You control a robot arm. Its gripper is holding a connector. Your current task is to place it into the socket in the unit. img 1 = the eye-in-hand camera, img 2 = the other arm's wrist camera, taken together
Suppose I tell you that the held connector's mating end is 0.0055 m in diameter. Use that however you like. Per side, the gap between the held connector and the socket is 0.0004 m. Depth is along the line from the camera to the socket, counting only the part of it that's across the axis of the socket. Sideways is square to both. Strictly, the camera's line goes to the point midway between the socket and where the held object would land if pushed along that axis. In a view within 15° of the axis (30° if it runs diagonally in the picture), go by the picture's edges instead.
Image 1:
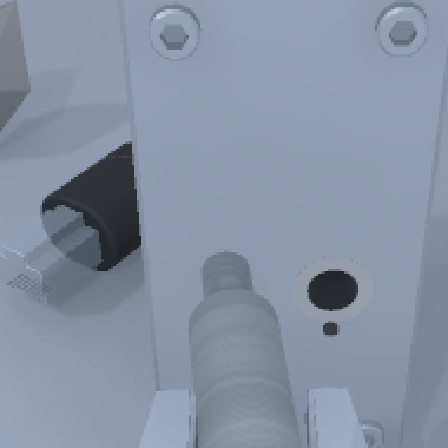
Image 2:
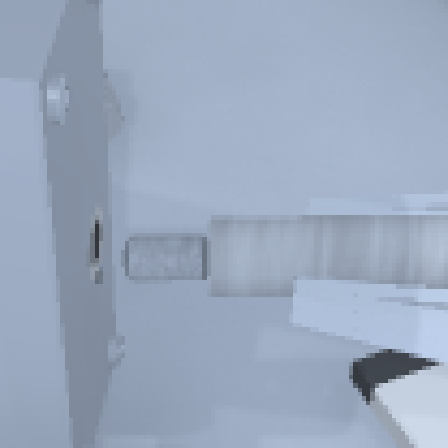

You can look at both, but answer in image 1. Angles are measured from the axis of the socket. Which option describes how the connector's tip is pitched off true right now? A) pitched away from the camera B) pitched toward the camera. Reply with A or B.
A

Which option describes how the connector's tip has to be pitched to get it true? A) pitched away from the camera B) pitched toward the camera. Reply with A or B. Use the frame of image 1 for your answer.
B

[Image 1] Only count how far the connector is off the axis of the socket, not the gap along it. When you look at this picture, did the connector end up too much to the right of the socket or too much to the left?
left

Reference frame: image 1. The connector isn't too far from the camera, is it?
No, it isn't.

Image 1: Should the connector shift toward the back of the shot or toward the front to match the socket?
Toward the back

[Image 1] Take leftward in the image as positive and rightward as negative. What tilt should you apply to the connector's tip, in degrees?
-5°

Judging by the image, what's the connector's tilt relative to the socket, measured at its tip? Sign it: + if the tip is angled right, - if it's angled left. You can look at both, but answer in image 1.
-5°
